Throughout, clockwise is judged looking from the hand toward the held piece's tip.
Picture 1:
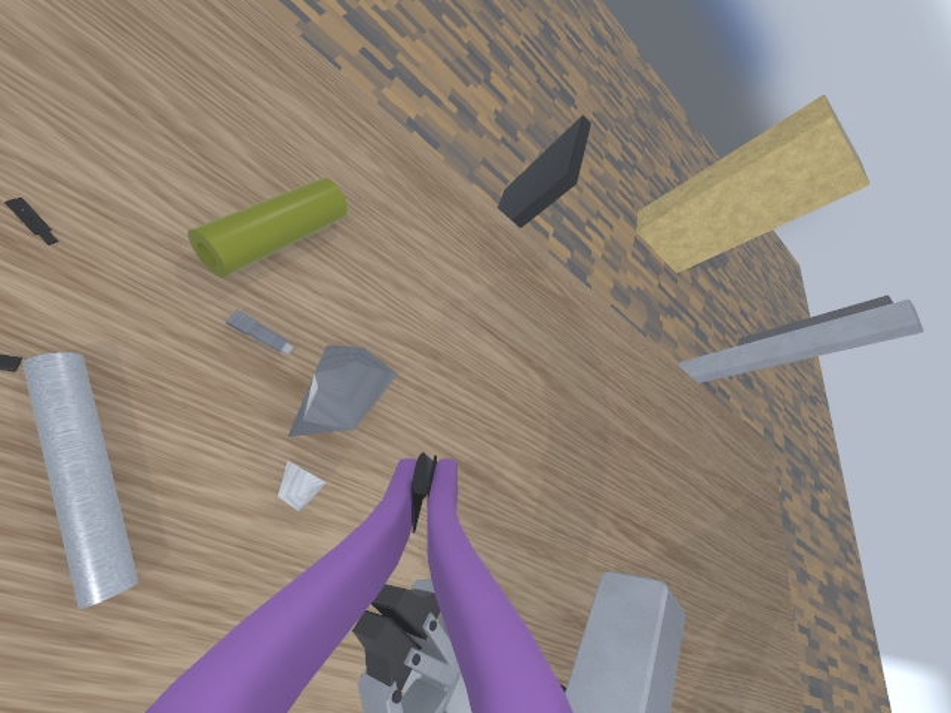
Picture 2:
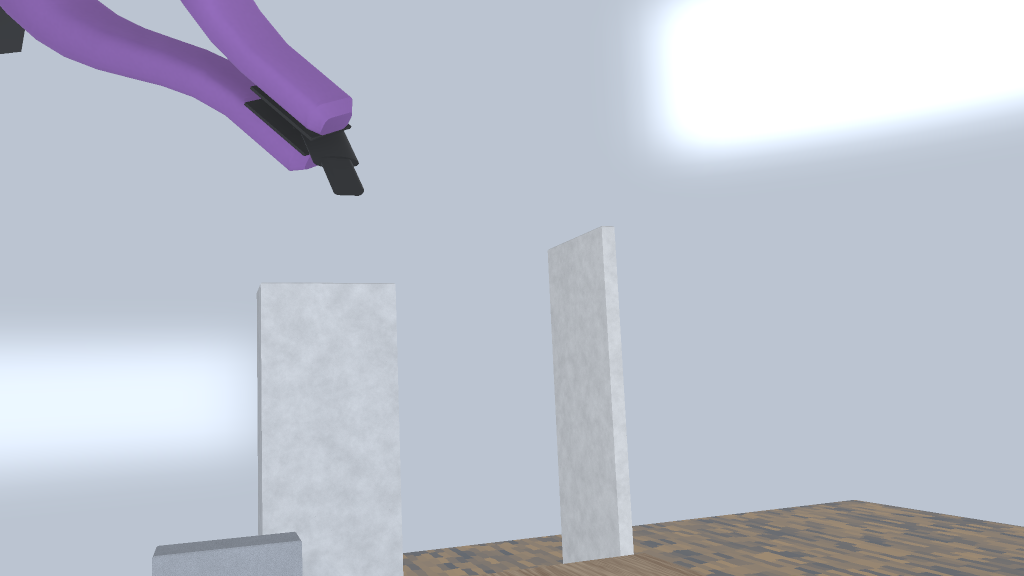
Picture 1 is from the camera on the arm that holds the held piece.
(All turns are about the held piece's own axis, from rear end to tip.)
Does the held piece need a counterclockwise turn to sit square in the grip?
Yes
